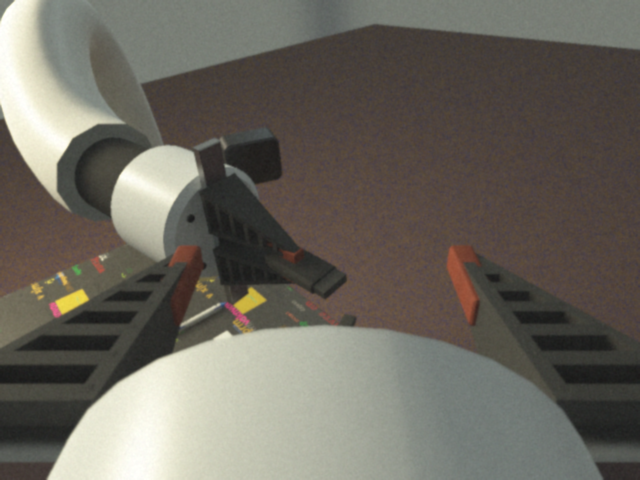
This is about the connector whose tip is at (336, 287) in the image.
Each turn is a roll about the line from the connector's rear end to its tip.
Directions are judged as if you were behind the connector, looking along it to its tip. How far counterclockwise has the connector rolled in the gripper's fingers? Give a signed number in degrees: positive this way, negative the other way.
-5
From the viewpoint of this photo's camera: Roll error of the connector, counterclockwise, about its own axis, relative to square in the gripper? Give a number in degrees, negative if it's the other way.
5
